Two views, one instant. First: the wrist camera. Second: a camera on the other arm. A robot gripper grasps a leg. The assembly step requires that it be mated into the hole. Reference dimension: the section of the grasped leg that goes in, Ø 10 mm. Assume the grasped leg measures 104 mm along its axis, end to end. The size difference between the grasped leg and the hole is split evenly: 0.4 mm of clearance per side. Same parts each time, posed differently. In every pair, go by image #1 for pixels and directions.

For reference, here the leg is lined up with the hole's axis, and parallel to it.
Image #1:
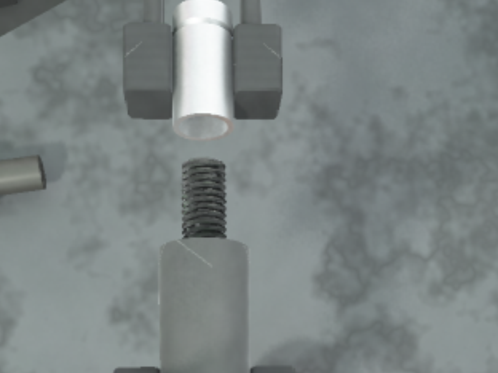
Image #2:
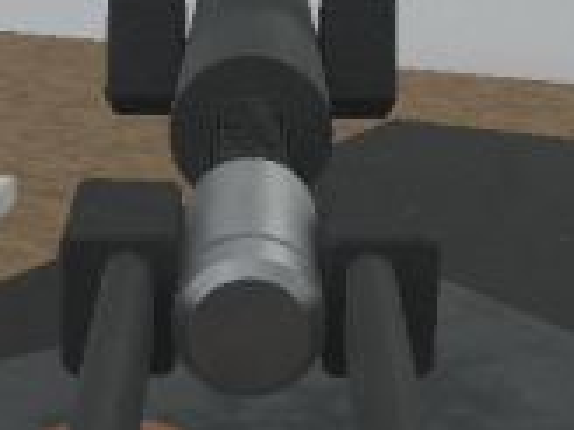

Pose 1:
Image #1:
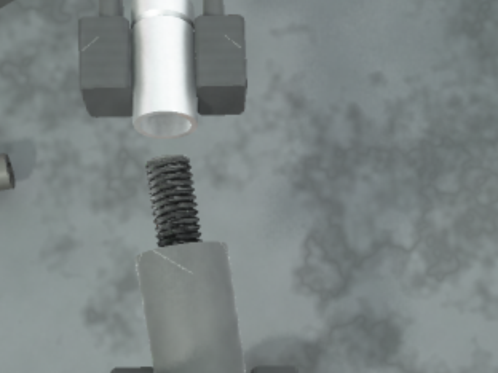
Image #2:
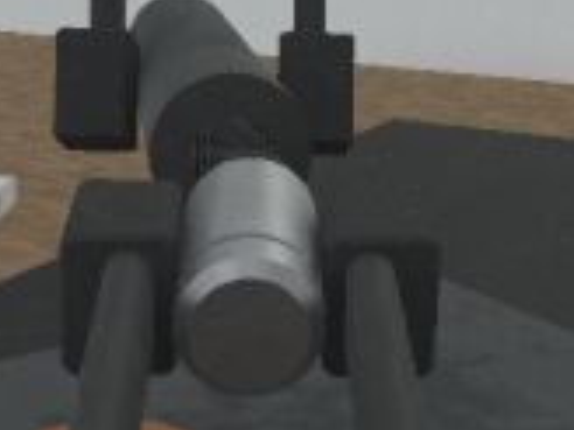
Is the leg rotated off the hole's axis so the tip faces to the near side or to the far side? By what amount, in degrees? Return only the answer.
5° to the near side
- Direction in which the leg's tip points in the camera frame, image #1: [-0.15, -0.99, -0.01]

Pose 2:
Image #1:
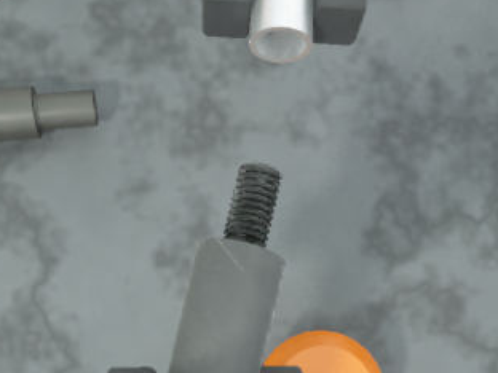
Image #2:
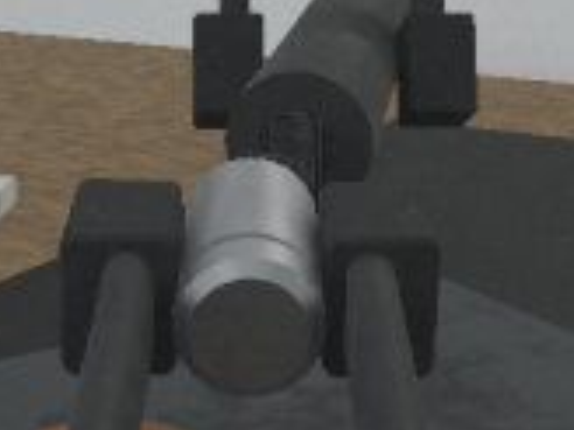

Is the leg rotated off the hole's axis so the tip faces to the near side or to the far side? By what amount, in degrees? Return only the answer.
0°
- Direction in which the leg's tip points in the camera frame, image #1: [0.22, -0.97, 0.12]
